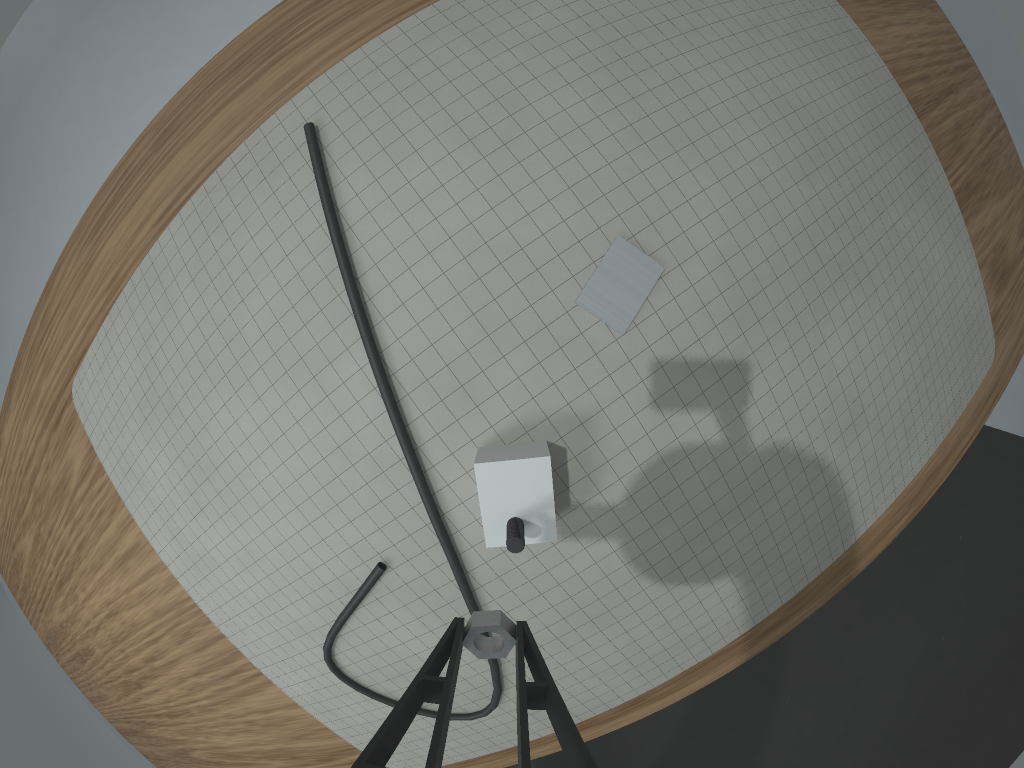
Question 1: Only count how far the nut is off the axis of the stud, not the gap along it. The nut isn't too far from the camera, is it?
No, it isn't.
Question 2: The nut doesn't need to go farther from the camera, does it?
Yes, it does.
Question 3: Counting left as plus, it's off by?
7.6 mm
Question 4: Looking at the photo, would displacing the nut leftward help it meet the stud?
No
